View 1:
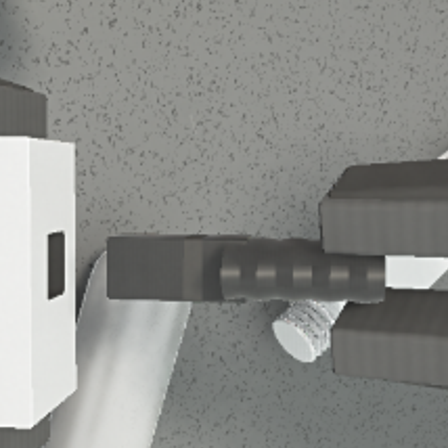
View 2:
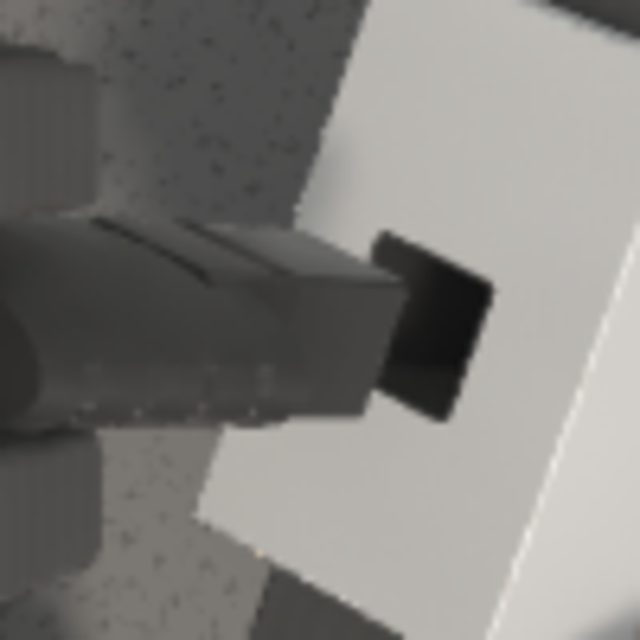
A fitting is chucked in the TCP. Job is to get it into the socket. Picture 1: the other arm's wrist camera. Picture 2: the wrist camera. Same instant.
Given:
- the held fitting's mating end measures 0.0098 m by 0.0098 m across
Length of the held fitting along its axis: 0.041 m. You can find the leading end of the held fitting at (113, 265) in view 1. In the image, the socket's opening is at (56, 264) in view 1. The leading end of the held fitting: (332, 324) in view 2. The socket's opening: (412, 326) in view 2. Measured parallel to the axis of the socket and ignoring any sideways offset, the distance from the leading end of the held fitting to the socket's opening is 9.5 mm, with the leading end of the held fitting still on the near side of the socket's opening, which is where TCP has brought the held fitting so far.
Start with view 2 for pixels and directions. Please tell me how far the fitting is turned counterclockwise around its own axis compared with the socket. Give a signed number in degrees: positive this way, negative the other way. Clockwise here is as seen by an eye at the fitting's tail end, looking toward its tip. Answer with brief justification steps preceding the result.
Across its tip, its midline runs from (310, 389) to (355, 258)
Matched to the socket, that would run from (310, 389) to (355, 258)
So it's rolled about 0°
Answer: 0
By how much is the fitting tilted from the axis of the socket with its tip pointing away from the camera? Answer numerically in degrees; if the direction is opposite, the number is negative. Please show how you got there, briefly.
If it were straight, the fitting would be seen about 35° from end-on
It's seen about 35° from end-on
Its tail end leans 35 - 35 = 0°
Answer: 0
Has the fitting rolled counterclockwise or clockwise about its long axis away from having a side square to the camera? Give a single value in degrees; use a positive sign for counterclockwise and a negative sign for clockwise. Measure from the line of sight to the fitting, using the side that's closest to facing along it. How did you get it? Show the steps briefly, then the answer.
Across its tip, its midline runs from (310, 389) to (355, 258)
Square to the camera, that would run from (330, 395) to (335, 253)
So it's rolled about 21° clockwise
Answer: -21
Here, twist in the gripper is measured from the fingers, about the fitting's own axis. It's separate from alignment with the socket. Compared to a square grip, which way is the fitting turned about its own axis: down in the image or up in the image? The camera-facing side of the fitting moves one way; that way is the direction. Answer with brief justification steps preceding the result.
Across its tip, its midline runs from (310, 389) to (355, 258)
Square in the fingers, that would run from (328, 395) to (337, 253)
So it's rolled about 19° down in the image
Answer: Down
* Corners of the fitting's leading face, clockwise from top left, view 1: (107, 238), (119, 234), (119, 291), (107, 298)
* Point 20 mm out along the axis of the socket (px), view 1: (178, 266)
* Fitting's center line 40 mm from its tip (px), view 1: (372, 270)
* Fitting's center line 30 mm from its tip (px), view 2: (32, 315)
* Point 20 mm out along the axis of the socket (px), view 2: (237, 321)
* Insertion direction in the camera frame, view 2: [0.59, 0.03, 0.81]
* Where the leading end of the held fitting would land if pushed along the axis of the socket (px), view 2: (412, 326)
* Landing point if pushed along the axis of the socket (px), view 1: (56, 264)
